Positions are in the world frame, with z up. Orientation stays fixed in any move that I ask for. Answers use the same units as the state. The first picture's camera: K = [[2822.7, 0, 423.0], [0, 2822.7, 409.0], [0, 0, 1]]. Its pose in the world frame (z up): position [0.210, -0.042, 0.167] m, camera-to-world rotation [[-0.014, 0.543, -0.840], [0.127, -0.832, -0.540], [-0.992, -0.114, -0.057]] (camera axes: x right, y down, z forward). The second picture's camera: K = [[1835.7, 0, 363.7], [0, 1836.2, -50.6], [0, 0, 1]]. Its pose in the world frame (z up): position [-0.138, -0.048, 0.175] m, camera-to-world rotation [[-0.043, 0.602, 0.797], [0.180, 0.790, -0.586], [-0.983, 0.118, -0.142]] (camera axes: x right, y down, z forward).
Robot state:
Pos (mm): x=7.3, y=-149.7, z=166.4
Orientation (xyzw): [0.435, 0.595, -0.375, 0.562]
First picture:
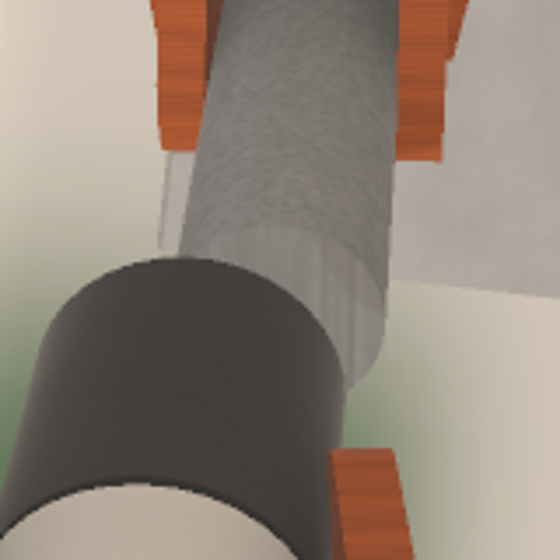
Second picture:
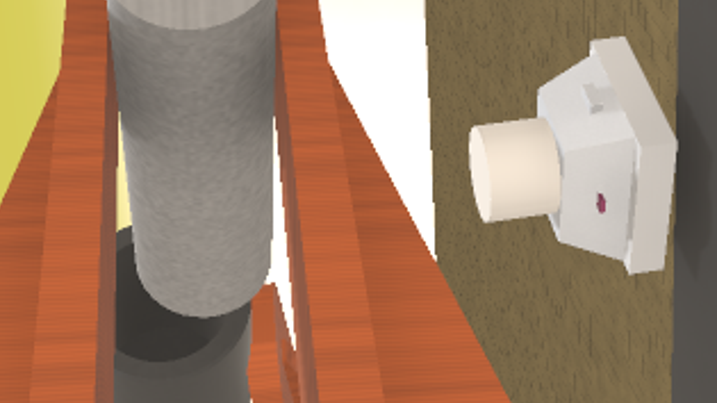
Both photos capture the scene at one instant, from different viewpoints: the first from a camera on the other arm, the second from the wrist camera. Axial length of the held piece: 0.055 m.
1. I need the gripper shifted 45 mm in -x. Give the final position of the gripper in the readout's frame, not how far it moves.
x=-37.7, y=-149.7, z=166.4

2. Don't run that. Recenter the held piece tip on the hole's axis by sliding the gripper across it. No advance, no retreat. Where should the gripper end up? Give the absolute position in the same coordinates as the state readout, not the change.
x=7.2, y=-150.0, z=171.4
